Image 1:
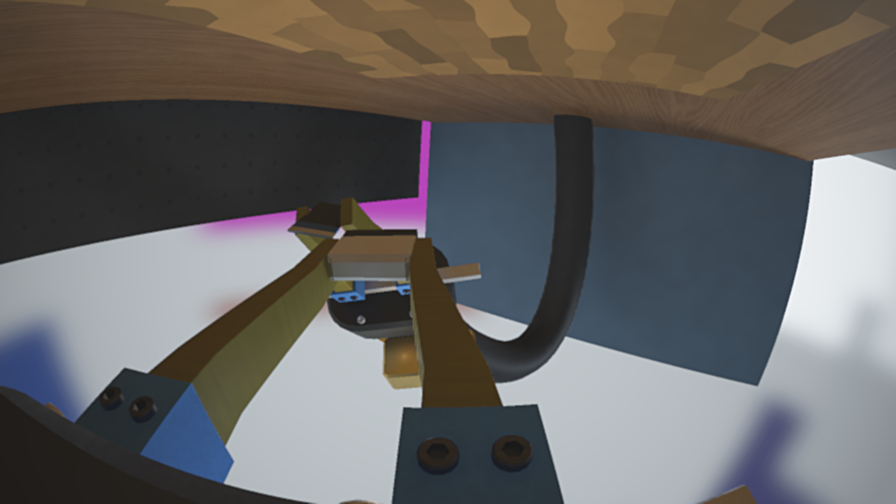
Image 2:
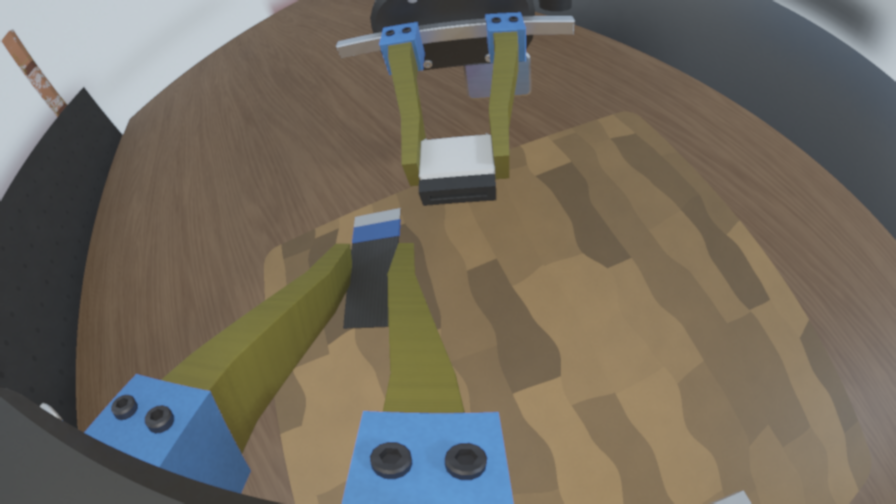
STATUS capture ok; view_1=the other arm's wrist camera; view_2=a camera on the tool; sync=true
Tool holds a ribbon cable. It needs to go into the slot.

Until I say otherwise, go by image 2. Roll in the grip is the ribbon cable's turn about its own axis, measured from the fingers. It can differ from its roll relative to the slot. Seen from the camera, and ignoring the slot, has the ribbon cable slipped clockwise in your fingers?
No

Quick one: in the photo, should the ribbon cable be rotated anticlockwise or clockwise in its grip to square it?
It should be rotated clockwise in its grip.

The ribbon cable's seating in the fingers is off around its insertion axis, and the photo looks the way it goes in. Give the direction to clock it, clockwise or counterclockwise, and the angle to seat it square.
clockwise, 19°

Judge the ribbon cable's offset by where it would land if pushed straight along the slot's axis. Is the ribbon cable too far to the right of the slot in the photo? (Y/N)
N

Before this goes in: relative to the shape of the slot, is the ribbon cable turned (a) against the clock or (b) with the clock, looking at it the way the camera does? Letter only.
a

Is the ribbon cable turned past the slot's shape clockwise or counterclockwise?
counterclockwise

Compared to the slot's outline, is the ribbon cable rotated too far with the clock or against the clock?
against

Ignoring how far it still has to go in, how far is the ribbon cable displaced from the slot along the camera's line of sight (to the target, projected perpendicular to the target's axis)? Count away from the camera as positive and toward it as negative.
+8.3 mm
